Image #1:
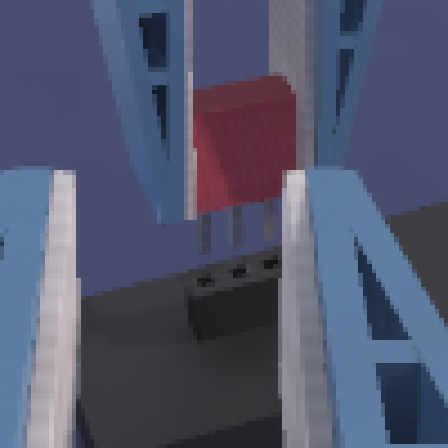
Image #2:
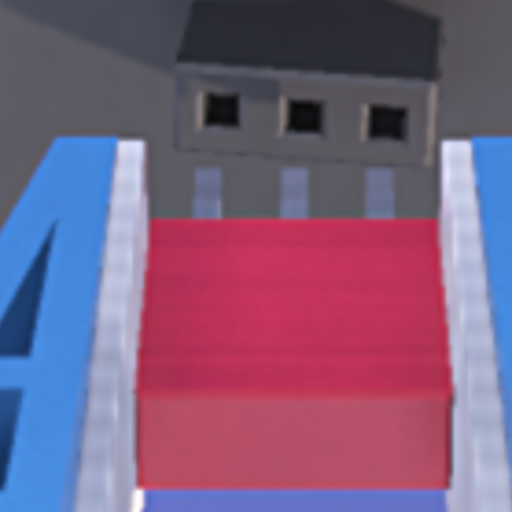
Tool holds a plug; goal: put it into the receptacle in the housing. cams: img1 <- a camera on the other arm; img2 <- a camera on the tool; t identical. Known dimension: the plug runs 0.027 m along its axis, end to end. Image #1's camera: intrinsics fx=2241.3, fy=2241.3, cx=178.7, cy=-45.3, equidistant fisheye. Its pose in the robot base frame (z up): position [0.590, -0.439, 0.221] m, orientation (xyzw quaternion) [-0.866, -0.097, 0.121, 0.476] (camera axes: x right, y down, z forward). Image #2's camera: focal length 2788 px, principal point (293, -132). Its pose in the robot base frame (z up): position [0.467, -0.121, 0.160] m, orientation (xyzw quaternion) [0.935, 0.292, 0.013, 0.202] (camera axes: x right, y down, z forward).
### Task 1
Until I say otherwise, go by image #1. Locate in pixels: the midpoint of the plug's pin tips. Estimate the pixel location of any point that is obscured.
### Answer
(236, 244)

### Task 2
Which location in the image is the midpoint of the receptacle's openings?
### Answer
(238, 270)

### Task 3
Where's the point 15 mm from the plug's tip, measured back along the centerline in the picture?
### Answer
(235, 161)

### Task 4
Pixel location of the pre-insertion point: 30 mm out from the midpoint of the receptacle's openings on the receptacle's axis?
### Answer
(216, 107)

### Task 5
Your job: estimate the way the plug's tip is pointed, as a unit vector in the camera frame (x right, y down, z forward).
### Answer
[0.03, 0.86, 0.50]

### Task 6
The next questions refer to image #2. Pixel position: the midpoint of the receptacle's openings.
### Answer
(302, 119)

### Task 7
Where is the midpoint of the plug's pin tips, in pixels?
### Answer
(293, 180)

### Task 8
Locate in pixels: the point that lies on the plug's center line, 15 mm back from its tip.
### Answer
(293, 317)

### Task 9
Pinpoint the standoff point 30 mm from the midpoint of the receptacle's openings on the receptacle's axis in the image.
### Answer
(250, 393)

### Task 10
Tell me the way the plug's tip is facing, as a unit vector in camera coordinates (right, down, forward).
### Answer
[0.00, -0.39, 0.92]

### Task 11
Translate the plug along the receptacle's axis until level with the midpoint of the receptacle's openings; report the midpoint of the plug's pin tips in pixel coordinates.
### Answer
(302, 134)

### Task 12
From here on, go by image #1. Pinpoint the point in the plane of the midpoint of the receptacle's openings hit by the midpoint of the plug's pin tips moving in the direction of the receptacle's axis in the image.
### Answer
(240, 274)

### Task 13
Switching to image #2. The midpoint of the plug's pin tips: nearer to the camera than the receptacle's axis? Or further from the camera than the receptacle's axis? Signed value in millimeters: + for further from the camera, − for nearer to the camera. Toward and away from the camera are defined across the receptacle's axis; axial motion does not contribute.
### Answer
1.1

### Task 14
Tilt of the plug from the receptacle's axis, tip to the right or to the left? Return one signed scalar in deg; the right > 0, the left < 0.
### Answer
-5

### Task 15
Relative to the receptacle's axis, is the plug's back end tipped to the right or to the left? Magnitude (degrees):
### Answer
5° right
